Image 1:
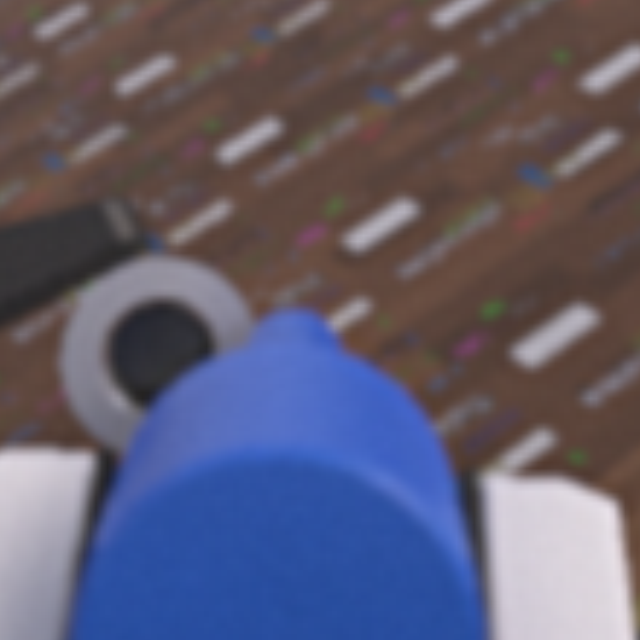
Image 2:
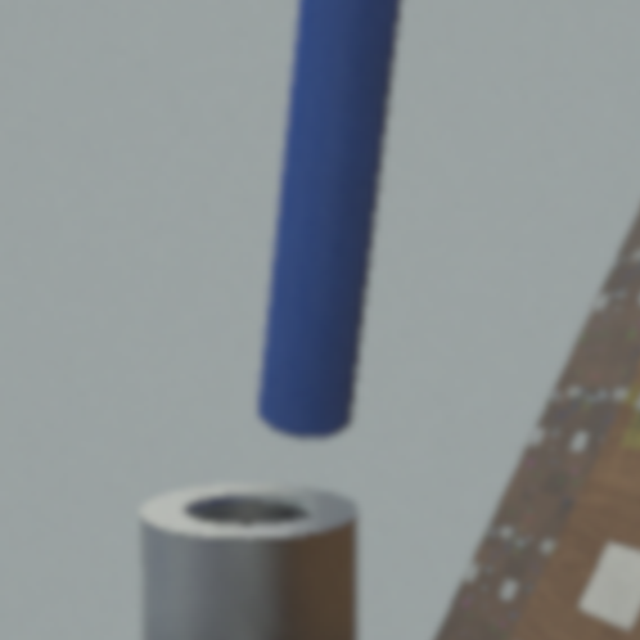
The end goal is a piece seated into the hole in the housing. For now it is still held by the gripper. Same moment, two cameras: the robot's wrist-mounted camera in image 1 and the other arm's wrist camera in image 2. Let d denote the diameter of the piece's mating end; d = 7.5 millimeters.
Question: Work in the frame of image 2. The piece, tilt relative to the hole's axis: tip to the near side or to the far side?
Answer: far side

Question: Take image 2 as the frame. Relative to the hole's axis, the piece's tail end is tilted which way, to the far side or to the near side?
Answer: near side

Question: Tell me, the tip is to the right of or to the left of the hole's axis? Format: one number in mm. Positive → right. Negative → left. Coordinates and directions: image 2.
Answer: 4

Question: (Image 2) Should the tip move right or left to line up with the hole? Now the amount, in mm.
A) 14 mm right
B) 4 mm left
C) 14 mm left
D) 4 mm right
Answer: B

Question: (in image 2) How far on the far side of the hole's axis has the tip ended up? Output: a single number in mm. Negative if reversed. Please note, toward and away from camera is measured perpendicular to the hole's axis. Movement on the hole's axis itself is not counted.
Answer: 9
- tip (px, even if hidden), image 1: (293, 355)
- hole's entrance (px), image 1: (161, 358)
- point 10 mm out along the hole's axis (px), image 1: (163, 366)
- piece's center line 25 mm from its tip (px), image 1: (289, 438)
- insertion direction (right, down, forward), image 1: [-0.08, 0.14, 0.99]
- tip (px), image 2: (303, 425)
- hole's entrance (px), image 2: (249, 509)
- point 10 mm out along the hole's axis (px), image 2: (249, 372)
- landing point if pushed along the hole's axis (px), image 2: (303, 478)
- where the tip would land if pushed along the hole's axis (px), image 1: (289, 352)

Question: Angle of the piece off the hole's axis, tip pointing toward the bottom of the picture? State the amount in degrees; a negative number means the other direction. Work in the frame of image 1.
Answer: -9.2

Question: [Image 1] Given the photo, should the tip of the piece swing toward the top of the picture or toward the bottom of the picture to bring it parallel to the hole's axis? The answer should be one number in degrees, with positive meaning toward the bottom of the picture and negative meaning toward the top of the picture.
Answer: 9.2
